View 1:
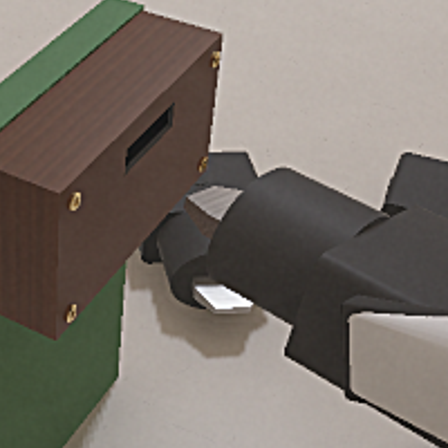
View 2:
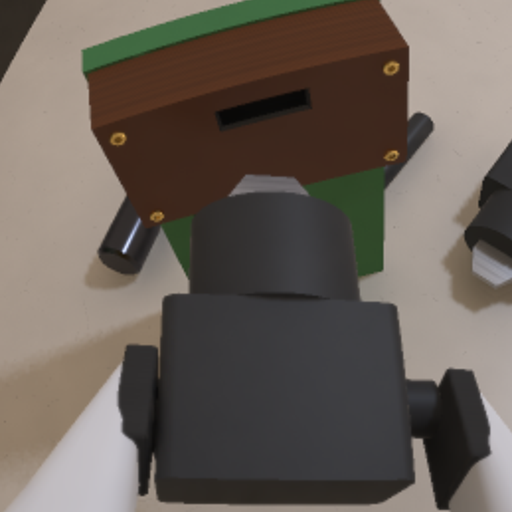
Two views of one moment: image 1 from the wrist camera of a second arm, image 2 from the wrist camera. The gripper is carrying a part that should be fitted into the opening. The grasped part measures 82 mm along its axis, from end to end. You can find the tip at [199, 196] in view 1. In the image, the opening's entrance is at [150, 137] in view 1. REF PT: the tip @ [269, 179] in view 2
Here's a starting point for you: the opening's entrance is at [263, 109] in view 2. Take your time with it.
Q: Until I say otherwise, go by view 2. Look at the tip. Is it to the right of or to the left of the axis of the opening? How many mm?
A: left, 4.3 mm

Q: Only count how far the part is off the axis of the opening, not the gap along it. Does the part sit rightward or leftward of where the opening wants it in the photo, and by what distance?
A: Leftward, 4.3 mm
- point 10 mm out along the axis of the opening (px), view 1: [185, 150]
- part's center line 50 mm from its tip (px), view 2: [277, 353]
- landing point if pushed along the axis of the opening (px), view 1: [140, 175]

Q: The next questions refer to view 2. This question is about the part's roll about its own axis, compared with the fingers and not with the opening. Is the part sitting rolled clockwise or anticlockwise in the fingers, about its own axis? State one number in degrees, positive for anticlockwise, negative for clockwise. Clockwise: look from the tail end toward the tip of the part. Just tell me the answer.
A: 0
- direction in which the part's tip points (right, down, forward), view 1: [-0.69, -0.41, 0.60]

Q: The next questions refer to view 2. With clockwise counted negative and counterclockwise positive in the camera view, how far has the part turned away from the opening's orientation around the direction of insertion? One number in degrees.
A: -16°

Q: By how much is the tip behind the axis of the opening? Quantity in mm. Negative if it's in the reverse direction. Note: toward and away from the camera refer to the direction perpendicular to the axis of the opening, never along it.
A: +9.4
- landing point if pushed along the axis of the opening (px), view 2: [256, 137]
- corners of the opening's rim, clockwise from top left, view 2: [218, 113], [305, 91], [308, 106], [223, 128]

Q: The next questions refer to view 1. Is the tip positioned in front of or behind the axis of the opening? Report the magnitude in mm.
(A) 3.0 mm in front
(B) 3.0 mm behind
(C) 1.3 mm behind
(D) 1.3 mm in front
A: B

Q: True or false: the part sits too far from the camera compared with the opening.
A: True

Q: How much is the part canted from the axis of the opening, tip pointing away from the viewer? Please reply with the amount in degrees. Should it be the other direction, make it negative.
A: +8

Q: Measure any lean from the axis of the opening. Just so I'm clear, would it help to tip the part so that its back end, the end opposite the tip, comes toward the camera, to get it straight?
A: No

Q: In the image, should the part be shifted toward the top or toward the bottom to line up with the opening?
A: Toward the top

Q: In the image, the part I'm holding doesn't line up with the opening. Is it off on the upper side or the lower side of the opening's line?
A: lower
